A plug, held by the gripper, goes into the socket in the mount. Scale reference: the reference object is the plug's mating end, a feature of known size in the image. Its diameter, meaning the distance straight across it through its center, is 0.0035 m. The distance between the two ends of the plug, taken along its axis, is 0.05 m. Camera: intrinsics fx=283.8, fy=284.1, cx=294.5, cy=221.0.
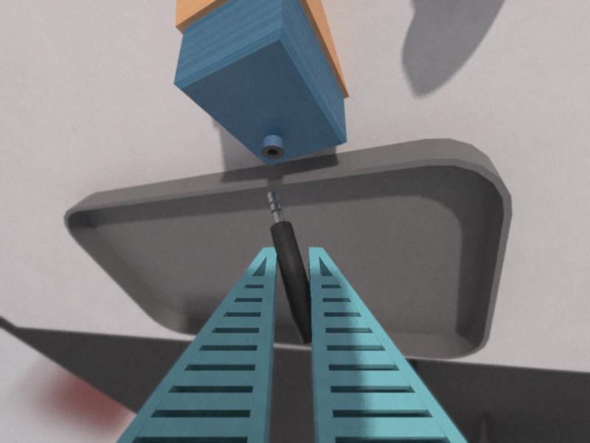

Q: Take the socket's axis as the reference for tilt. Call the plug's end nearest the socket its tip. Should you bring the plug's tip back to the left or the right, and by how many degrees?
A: The right, 13°
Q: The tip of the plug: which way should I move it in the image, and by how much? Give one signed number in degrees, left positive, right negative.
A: -13°
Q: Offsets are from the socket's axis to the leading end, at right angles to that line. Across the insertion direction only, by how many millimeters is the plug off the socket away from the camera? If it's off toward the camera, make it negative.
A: +7.6 mm
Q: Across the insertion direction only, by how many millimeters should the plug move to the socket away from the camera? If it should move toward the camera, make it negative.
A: -7.6 mm
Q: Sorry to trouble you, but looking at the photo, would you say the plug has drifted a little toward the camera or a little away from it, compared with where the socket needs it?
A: away
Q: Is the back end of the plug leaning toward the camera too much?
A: Yes
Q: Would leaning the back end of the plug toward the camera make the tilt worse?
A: Yes
